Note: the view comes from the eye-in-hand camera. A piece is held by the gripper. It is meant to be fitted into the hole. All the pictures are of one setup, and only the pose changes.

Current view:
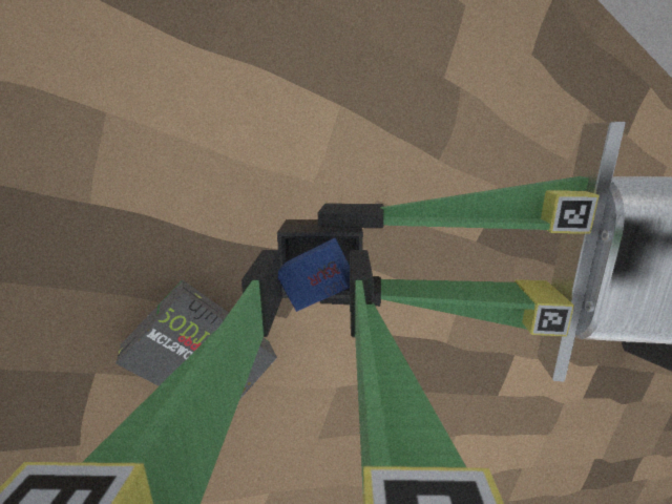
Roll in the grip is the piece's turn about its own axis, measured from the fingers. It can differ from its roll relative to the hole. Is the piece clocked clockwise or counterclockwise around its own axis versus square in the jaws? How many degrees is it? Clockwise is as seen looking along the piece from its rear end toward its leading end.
counterclockwise, 27.0 deg
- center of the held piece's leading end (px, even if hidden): (320, 267)

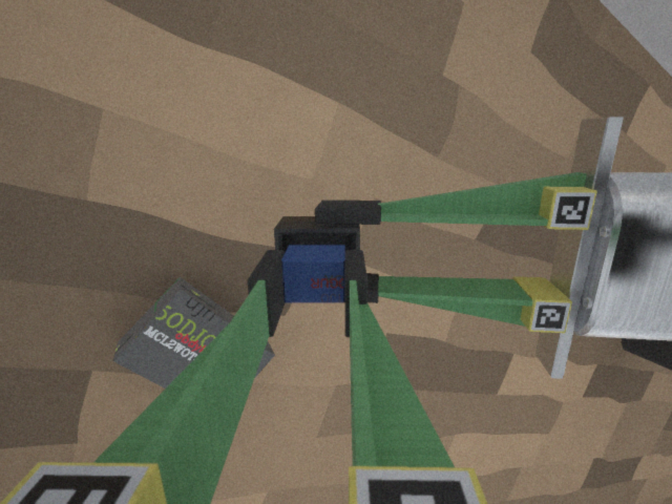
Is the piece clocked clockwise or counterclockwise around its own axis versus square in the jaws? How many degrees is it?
0.0 deg
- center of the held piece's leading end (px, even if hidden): (317, 264)

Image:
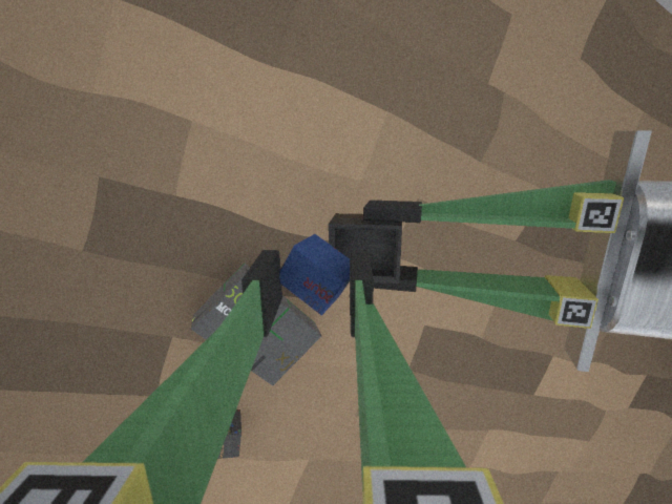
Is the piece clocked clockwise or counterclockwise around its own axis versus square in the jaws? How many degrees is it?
clockwise, 31.7 deg
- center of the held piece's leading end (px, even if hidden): (327, 265)

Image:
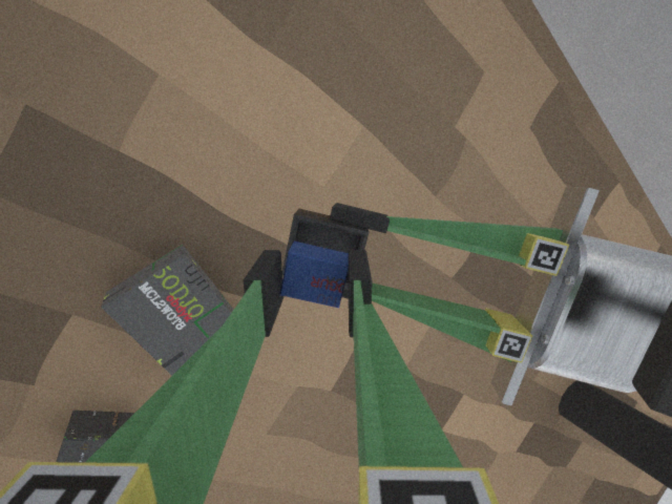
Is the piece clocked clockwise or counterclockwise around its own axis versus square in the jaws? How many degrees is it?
clockwise, 13.5 deg
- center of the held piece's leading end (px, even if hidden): (316, 266)

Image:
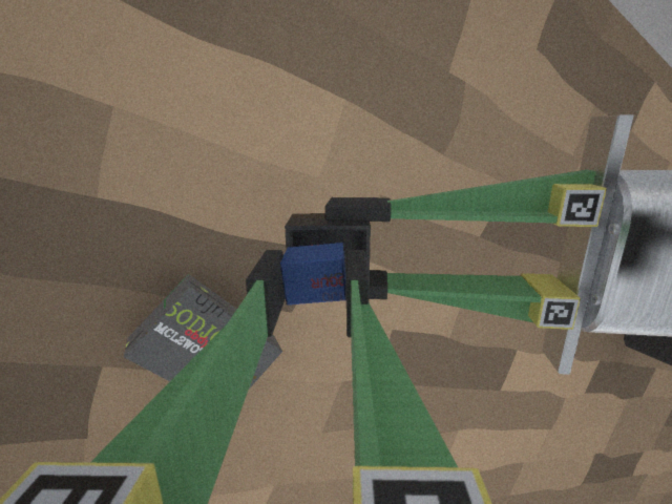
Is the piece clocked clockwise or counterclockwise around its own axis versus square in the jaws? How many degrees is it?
counterclockwise, 5.0 deg
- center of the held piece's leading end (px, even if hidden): (317, 264)
